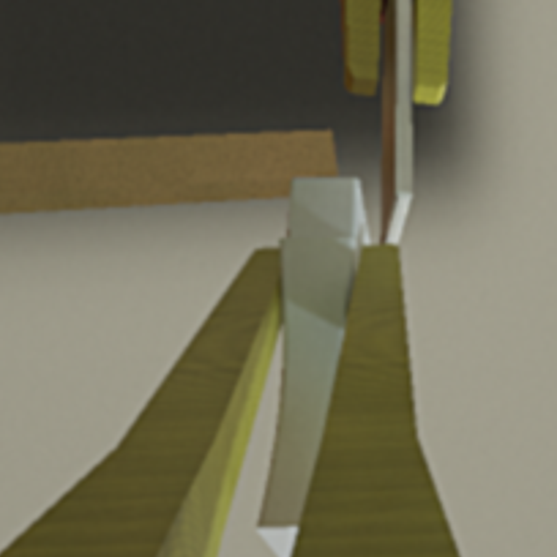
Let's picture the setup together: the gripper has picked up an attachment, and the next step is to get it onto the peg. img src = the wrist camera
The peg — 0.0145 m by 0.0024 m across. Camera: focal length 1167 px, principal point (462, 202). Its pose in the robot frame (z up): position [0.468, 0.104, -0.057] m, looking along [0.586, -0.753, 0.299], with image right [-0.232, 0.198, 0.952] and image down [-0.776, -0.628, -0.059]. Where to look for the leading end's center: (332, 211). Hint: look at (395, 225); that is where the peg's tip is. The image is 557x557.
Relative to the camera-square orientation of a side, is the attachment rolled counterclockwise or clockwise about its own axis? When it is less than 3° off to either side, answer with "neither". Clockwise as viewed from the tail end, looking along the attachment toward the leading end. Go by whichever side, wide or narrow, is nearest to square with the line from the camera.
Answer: counterclockwise
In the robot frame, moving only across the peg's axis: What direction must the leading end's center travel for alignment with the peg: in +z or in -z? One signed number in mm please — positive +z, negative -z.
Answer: +10.5
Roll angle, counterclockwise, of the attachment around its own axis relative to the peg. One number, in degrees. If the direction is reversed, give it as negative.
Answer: +13
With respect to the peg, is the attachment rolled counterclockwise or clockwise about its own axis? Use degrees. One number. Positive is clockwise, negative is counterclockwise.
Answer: -13
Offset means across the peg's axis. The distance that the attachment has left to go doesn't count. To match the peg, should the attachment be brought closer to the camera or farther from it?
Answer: Farther
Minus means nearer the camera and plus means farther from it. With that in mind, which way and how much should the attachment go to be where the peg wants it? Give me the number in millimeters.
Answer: +12.1 mm
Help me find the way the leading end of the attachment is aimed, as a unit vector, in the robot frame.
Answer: [0.96, 0.22, 0.19]
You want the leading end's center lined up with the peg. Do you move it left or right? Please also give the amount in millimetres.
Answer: 9.4 mm right
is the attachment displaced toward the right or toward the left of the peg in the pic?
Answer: toward the left
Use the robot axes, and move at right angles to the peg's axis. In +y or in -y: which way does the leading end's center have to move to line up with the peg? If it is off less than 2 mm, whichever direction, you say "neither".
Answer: -y
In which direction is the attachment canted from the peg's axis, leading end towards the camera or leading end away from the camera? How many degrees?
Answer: 13° towards
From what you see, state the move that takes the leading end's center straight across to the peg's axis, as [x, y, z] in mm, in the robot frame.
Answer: [-2.2, -11.0, 10.5]
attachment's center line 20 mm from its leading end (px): (325, 344)
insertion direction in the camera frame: [-0.03, -0.77, 0.64]
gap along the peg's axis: 7.5 mm
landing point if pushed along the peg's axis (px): (334, 171)
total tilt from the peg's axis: 13°
